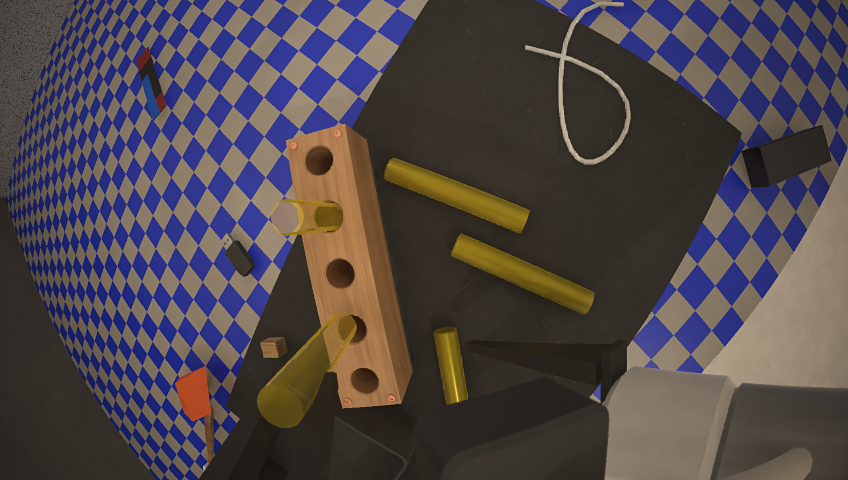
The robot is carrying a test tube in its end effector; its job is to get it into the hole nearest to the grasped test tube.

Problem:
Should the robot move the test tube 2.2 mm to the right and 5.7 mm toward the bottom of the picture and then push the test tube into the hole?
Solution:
Not yet. Tilt the test tube's rear end 5 degrees to the left, pivoting on its tip. Then make that move, and slide it straight in.
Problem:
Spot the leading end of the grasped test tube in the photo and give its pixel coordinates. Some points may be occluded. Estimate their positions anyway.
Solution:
(342, 326)
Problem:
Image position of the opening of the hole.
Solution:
(351, 329)
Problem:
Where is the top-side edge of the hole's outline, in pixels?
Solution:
(351, 315)
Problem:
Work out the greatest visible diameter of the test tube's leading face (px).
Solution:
26 px
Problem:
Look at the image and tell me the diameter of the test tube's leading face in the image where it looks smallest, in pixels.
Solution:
24 px
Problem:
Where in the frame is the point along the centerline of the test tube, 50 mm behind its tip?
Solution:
(320, 353)
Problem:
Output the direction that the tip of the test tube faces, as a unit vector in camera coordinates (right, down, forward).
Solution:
[0.03, -0.07, 1.00]
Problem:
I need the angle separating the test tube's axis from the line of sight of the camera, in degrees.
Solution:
21 degrees
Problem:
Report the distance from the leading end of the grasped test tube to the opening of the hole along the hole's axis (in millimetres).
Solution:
11.8 mm
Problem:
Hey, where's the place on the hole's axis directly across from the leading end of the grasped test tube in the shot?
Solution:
(346, 335)
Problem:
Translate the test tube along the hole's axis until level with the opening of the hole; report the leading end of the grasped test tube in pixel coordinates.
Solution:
(348, 321)
